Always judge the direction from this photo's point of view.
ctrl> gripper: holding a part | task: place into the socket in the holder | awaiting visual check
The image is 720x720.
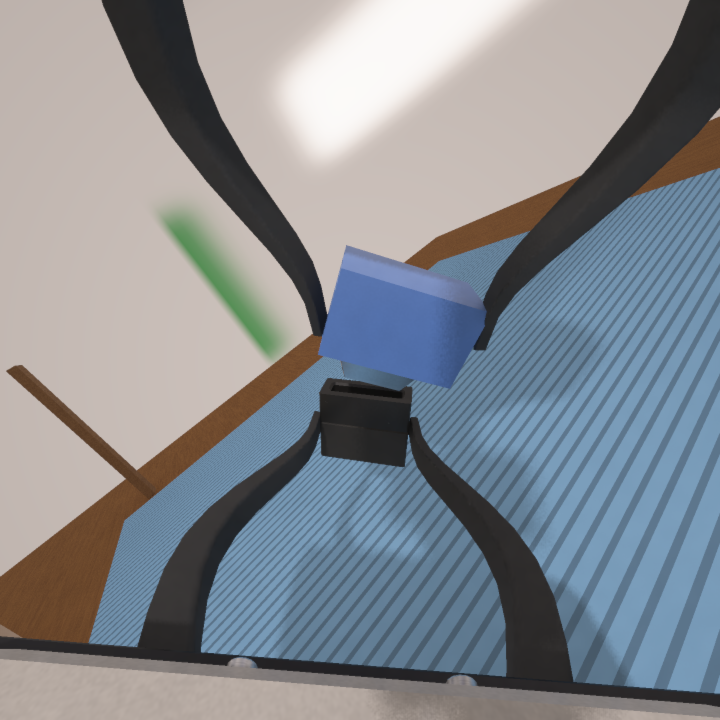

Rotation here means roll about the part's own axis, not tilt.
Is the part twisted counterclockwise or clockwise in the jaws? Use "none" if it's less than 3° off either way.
Counterclockwise
